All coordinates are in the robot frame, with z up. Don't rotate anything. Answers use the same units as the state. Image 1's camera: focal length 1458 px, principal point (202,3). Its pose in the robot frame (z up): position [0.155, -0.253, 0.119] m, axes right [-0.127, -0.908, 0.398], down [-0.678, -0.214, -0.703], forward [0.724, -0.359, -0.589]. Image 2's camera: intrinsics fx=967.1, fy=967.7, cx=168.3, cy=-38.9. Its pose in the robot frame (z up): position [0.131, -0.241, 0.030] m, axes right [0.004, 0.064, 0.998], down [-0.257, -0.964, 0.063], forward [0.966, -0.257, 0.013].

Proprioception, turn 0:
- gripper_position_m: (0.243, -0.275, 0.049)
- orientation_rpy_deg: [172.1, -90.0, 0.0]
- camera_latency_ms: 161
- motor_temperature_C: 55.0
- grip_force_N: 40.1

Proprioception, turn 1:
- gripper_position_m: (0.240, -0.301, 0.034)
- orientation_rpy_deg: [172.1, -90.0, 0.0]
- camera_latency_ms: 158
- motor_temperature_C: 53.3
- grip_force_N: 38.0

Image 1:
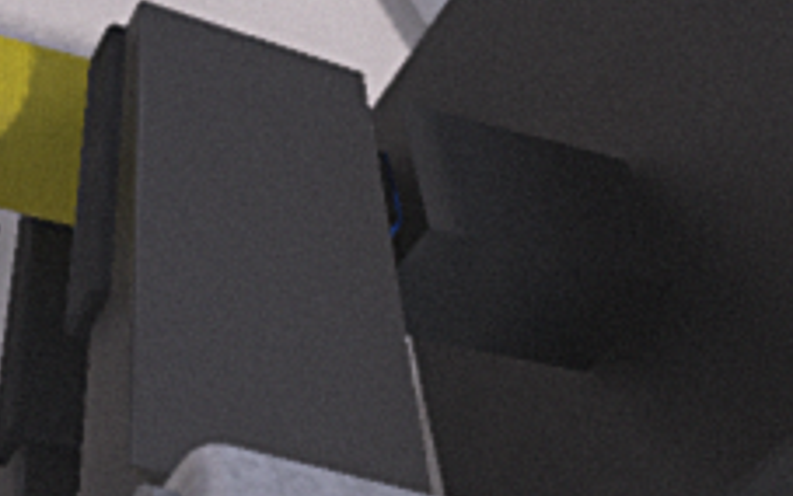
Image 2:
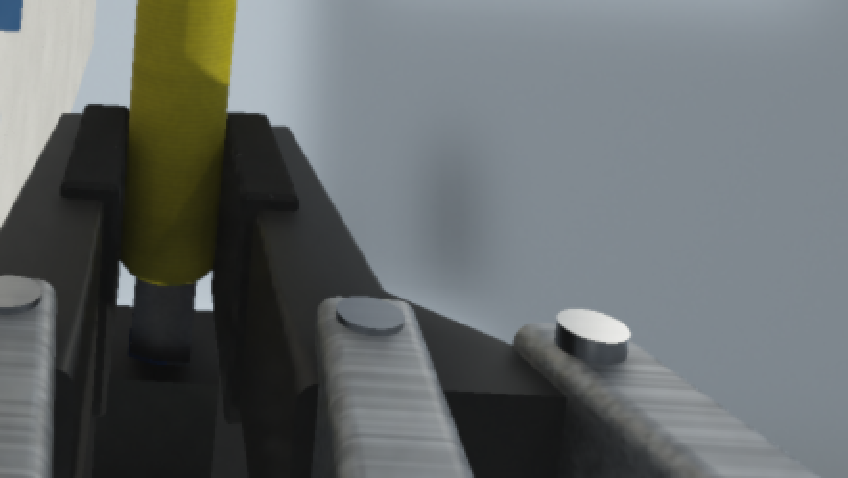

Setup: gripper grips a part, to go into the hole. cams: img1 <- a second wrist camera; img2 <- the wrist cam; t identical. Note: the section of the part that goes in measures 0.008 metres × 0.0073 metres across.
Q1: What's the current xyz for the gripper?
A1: (0.240, -0.301, 0.034)
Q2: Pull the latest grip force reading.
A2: 38.0 N
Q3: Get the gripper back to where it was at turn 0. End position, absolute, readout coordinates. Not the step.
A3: (0.243, -0.275, 0.049)
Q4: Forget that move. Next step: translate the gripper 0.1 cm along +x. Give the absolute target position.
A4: (0.241, -0.301, 0.034)
